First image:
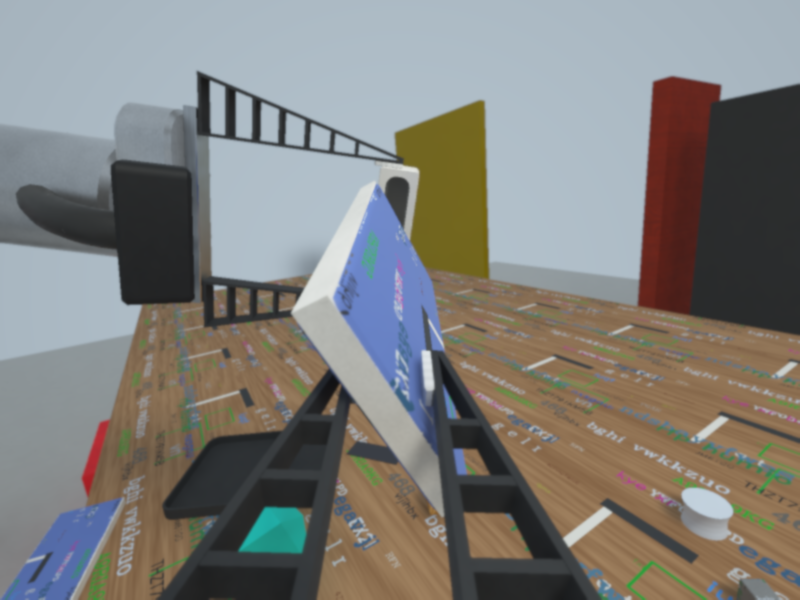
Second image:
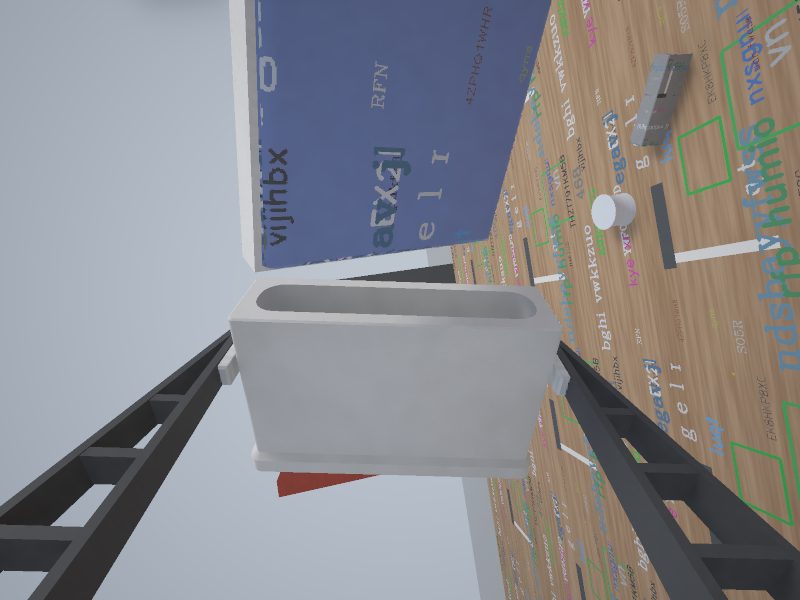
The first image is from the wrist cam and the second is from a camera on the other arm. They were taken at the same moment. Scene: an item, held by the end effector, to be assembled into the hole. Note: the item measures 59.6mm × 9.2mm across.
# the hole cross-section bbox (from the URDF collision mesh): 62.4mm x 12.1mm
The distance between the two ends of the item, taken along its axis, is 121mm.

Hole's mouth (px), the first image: (390, 239)
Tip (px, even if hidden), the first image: (398, 240)
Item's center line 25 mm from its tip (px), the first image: (398, 257)
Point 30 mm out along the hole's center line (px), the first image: (388, 252)
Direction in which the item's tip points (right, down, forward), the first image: [0.00, -0.42, 0.91]
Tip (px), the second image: (387, 246)
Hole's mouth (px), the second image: (397, 300)
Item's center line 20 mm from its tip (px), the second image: (401, 151)
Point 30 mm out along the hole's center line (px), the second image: (401, 162)
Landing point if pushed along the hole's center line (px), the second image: (387, 291)
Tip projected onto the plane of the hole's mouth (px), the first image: (399, 236)
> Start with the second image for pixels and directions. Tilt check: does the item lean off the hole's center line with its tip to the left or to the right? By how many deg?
6.4° left
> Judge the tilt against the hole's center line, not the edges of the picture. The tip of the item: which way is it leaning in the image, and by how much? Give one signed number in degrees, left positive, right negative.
6.4°
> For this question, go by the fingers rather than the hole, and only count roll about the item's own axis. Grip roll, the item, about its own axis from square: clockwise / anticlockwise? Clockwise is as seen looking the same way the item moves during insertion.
Anticlockwise
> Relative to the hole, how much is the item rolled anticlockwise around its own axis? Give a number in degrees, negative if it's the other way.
35.8
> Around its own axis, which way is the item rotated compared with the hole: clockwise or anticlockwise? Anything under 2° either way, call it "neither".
Anticlockwise
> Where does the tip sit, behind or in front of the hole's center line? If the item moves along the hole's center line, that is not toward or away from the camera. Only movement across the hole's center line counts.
Behind
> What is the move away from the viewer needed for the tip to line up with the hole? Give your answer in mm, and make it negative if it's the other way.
-4
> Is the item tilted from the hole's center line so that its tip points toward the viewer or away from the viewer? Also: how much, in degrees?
1.1° toward
